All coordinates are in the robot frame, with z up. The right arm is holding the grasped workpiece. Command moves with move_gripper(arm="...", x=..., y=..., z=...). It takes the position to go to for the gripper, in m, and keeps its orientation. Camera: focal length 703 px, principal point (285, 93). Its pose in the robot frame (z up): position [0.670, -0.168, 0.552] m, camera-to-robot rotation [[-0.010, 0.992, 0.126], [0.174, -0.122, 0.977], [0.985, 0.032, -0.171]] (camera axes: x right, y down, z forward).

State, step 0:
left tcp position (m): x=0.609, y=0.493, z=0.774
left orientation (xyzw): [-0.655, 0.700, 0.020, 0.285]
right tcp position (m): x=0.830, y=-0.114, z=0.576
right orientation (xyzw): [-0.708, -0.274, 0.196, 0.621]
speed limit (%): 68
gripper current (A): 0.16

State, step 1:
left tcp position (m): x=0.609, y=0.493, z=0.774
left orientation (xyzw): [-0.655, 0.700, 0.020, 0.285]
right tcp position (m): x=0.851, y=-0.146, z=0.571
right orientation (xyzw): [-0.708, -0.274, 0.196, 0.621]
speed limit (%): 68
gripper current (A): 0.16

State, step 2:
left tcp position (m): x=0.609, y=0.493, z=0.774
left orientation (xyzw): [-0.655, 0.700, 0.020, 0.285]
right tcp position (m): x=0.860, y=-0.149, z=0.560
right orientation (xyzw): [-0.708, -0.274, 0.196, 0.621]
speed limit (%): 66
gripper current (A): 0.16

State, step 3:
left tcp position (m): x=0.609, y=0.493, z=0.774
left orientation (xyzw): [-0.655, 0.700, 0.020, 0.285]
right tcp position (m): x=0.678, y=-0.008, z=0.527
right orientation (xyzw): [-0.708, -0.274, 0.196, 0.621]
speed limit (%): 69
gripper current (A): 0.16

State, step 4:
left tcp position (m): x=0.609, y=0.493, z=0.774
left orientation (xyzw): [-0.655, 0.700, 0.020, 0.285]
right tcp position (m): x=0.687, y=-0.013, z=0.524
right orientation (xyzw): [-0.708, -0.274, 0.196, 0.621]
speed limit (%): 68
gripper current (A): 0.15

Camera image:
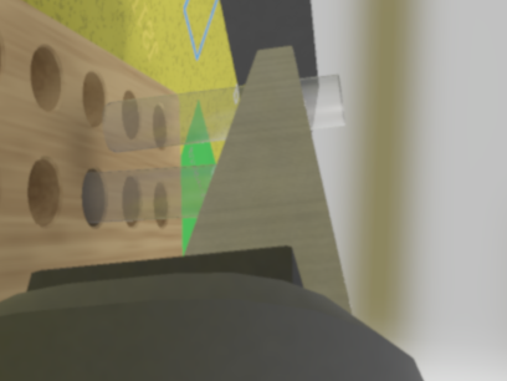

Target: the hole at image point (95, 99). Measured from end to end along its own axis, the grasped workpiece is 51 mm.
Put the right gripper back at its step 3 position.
move_gripper(arm="right", x=0.678, y=-0.008, z=0.527)
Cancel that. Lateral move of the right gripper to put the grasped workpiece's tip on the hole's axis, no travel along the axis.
move_gripper(arm="right", x=0.681, y=-0.005, z=0.523)
